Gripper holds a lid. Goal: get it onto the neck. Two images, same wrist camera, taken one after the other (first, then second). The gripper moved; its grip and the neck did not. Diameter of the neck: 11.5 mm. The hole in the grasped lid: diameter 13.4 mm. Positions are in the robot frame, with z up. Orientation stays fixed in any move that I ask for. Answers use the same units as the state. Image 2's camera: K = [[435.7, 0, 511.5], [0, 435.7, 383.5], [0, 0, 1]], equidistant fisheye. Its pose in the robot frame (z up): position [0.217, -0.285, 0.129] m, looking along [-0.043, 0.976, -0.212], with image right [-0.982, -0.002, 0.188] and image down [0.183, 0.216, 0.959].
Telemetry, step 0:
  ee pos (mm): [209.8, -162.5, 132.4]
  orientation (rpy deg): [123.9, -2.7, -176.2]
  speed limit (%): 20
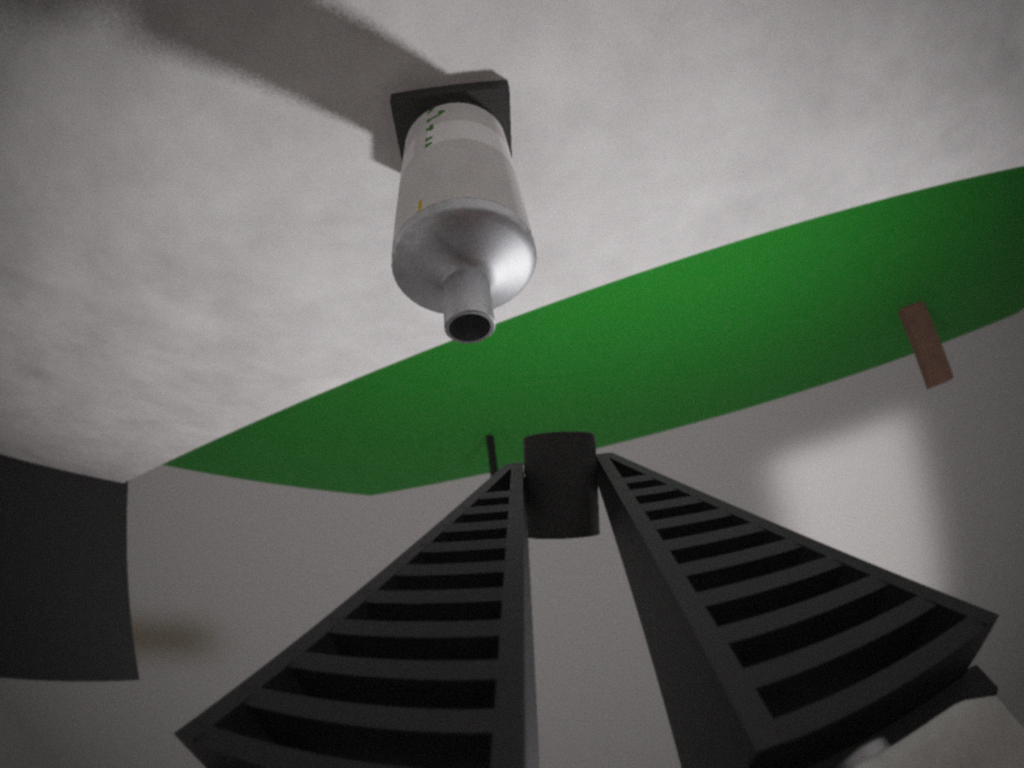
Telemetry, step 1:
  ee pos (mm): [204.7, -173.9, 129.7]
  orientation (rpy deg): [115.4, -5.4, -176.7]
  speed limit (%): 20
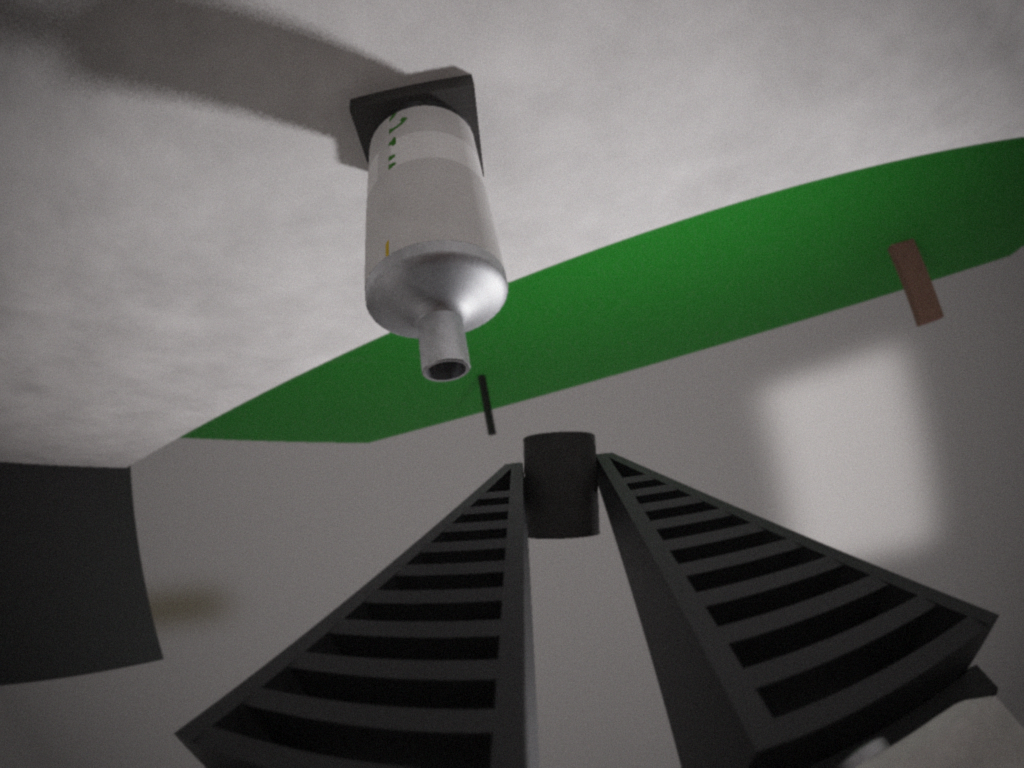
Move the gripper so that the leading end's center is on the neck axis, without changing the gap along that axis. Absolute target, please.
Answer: [228.9, -189.0, 126.7]
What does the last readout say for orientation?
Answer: [115.4, -5.4, -176.7]
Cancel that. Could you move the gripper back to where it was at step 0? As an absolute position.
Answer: [209.8, -162.5, 132.4]
